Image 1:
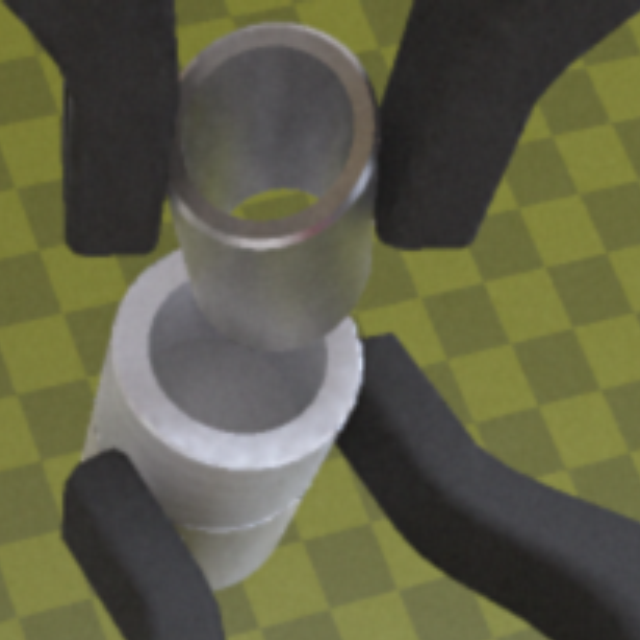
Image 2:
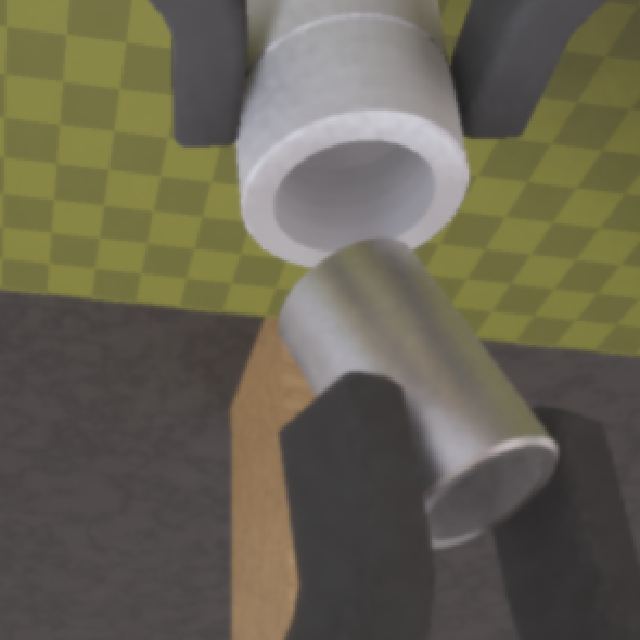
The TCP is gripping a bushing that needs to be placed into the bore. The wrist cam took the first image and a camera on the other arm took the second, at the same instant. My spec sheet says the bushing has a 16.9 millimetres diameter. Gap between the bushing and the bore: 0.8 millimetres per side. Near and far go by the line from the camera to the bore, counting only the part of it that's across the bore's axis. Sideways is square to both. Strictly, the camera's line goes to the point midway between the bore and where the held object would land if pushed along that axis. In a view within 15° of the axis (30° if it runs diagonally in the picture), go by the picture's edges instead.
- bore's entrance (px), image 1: (238, 350)
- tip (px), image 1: (279, 259)
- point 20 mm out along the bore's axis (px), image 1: (285, 229)
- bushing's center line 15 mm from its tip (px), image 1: (273, 200)
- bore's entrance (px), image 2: (353, 199)
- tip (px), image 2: (348, 299)
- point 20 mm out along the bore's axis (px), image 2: (372, 346)
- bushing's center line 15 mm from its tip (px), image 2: (414, 397)
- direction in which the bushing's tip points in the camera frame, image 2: [-0.38, -0.79, 0.48]
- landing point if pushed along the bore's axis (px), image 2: (337, 205)
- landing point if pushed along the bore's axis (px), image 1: (248, 336)
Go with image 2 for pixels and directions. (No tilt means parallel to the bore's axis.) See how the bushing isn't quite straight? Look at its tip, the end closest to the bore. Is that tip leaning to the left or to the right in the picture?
Left
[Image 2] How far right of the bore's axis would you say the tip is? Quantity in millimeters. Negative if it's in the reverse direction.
-2
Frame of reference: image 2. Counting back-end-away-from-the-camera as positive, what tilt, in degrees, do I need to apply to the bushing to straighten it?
2 degrees
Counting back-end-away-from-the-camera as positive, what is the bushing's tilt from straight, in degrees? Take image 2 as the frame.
-2 degrees
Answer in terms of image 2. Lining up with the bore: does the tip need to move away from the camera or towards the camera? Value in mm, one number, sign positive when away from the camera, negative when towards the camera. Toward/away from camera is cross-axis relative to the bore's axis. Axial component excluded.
-1
